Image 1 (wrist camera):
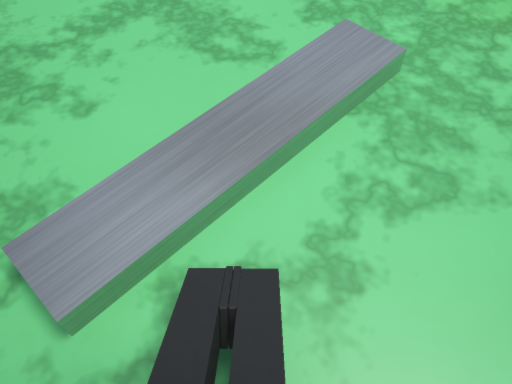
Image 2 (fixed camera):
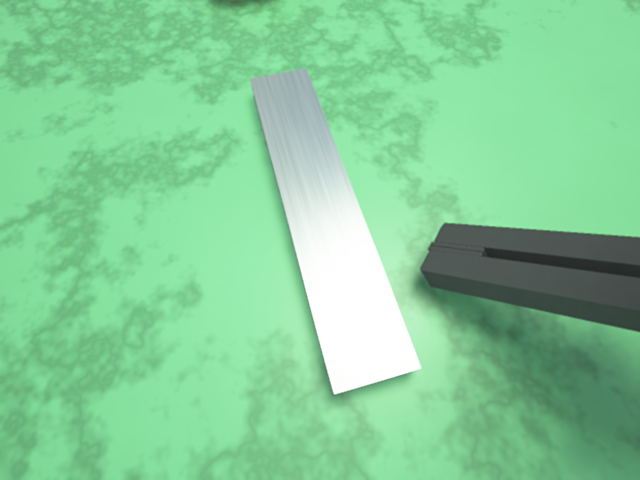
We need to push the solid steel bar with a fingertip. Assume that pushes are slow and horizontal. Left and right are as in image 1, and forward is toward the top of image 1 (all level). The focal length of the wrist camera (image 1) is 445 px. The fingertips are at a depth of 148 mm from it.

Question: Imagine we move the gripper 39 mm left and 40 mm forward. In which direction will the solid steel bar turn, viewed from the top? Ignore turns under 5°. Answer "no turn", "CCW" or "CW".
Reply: CW

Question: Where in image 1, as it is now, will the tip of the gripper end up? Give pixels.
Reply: (136, 189)
